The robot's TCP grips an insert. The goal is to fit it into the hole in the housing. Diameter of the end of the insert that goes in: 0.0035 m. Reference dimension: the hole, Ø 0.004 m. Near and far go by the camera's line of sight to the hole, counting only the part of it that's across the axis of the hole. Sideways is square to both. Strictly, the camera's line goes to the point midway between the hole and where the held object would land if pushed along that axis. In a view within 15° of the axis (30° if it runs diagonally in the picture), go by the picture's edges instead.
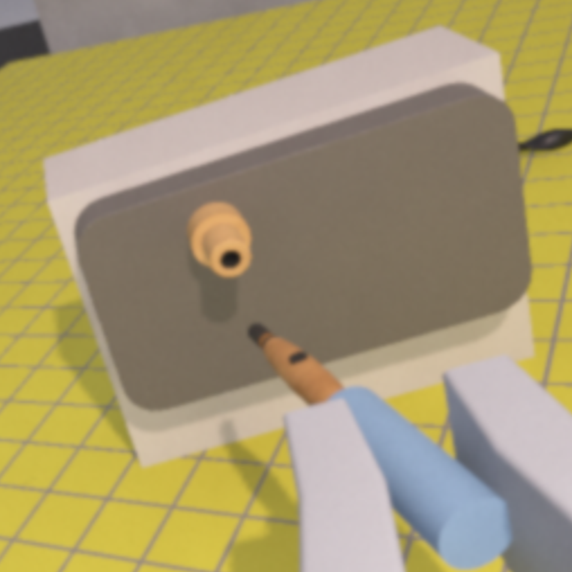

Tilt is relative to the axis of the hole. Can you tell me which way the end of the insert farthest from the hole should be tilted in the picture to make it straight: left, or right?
Left
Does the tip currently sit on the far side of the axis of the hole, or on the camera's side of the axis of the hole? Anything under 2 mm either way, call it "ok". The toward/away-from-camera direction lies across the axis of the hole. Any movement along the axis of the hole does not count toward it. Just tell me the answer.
far side
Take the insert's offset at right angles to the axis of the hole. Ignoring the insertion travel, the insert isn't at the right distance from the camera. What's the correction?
Bring it closer to the camera.
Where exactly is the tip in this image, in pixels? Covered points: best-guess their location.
(255, 330)
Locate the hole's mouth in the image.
(230, 259)
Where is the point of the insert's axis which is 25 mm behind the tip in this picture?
(317, 387)
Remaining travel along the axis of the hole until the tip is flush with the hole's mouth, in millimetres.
11.9 mm
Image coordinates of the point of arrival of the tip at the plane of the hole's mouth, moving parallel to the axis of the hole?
(242, 303)
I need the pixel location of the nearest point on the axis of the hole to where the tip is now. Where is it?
(243, 285)
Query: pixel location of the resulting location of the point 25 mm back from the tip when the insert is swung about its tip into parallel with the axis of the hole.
(289, 400)
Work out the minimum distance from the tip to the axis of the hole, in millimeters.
10.2
